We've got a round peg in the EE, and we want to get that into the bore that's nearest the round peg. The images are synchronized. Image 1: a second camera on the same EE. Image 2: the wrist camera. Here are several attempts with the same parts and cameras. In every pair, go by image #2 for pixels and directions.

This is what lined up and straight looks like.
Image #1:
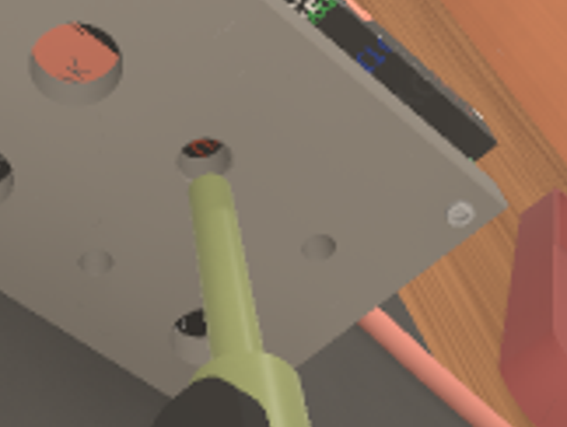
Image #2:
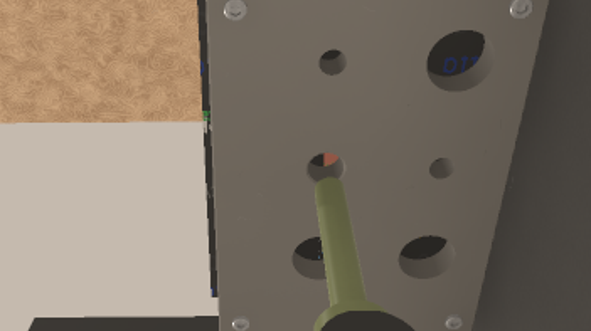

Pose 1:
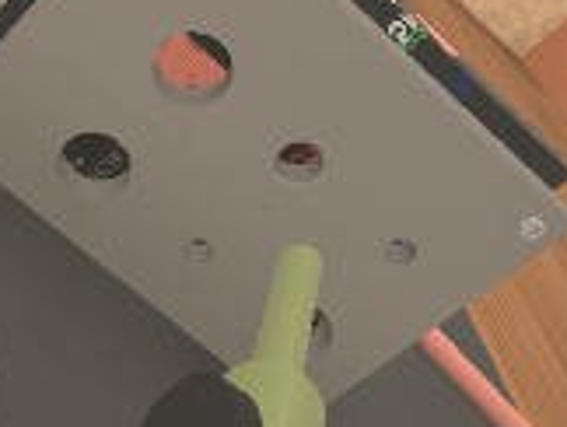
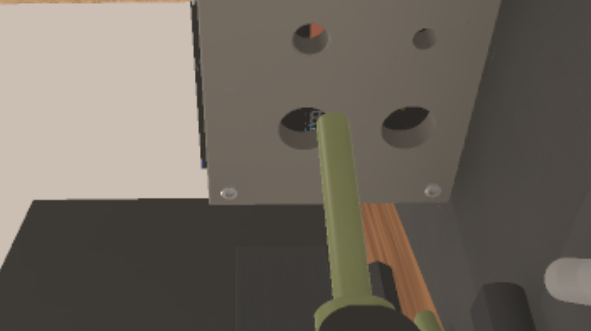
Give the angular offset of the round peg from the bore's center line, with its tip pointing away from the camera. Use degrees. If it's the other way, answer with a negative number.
-11

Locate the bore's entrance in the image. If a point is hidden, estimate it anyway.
[311, 40]
